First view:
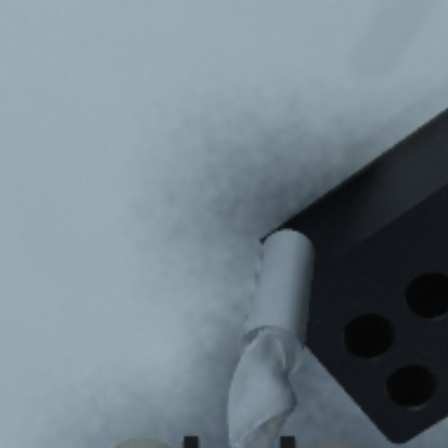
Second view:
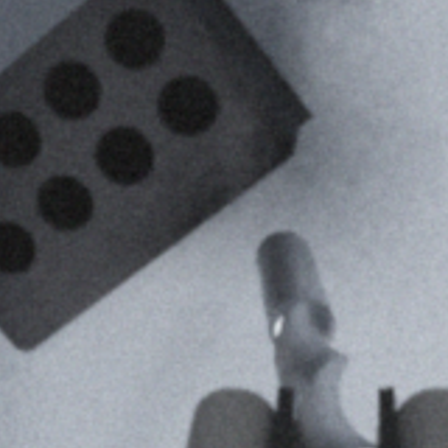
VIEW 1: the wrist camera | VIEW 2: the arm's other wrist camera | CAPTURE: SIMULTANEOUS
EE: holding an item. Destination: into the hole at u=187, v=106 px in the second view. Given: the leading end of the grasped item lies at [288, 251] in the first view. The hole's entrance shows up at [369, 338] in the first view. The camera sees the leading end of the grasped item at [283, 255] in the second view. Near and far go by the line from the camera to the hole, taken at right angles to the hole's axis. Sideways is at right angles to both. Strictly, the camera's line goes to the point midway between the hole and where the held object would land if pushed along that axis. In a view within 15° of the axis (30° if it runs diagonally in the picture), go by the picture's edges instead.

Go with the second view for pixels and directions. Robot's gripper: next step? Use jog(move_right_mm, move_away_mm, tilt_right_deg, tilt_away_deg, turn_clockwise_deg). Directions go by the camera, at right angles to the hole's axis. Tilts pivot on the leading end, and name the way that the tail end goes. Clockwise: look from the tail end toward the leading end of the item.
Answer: jog(-29.3, -19.1, -7, 4, 0)
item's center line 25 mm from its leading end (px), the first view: [277, 314]
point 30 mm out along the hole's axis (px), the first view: [390, 419]
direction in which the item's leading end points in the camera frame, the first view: [0.13, -0.34, 0.93]
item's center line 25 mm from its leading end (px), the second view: [295, 300]
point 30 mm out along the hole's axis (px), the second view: [161, 140]
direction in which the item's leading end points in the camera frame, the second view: [-0.13, -0.13, 0.98]
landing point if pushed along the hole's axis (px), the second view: [286, 238]
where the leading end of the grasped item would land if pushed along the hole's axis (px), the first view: [286, 229]
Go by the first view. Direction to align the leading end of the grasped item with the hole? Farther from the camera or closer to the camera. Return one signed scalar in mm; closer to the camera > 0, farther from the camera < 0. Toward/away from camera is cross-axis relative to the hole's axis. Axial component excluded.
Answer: -32
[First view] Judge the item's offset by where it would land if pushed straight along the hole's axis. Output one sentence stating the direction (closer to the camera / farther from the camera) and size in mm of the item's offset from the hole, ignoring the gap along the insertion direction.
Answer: The item is 32 mm closer to the camera.
